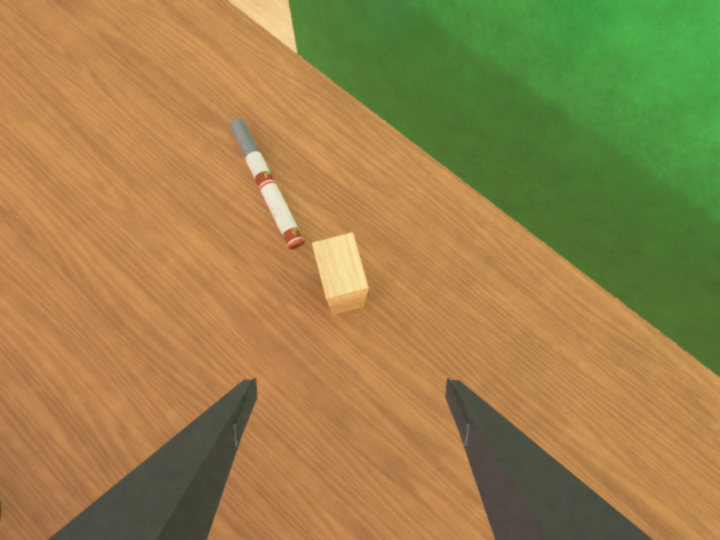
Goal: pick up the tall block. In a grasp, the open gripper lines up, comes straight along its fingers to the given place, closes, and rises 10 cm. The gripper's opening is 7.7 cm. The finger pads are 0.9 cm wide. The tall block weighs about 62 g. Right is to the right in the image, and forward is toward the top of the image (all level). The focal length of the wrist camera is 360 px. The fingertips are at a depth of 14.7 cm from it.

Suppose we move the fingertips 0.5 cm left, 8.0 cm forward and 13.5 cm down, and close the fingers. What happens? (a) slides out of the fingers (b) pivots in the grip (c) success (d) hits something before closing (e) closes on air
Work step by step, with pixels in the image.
Open fingertips: [298, 273] and [392, 274]
Their height above the table: 3.4 cm
Way in: clear.
The fingers overlap it by 6.2 cm from their tips.
Width at the pads: 3.3 cm
Once gripped, the pads press on it head-on.
Weight: about 62 g
Center of mass: [341, 279]
The pads can hold that.
Answer: c

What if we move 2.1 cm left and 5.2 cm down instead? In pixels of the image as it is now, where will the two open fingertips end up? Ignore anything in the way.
[242, 380] and [383, 380]

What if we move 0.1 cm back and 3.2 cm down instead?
[273, 383] and [429, 384]

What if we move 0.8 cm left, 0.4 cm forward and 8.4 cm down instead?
[278, 370] and [399, 371]

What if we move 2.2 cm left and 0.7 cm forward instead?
[203, 370] and [391, 371]

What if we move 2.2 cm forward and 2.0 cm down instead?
[270, 336] and [432, 337]

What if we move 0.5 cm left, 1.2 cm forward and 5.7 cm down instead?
[274, 358] and [410, 359]

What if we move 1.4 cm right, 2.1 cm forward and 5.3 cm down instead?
[308, 341] and [443, 342]

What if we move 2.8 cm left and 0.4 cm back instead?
[185, 399] and [377, 399]
